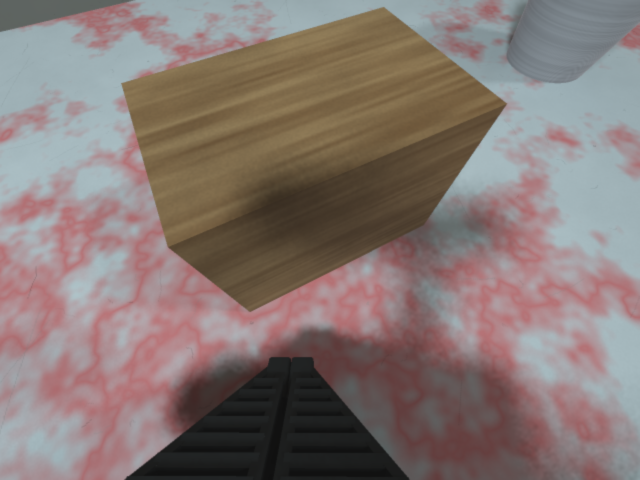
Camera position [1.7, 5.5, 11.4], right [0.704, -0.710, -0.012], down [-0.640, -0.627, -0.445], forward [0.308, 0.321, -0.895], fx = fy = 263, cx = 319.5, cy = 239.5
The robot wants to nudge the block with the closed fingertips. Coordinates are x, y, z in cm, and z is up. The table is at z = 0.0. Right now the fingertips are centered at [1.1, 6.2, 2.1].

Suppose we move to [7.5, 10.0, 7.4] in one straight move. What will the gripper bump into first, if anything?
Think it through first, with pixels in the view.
Path of the gripper's tip: [292, 367] to [355, 54]
Height above the table: 2.1 cm to 7.4 cm
After 3.9 cm, a finger hits the block at [292, 236].
Answer: The block
